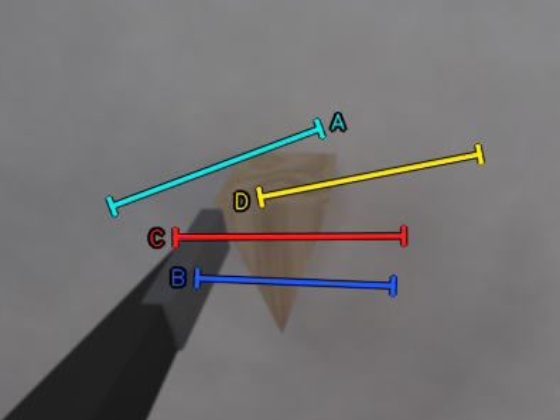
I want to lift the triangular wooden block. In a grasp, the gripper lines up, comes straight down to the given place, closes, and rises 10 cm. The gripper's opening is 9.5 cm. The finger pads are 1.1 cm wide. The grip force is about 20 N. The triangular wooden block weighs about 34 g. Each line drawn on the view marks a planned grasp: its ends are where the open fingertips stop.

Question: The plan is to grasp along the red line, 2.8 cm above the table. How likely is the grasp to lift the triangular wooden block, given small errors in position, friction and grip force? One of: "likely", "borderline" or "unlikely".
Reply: likely
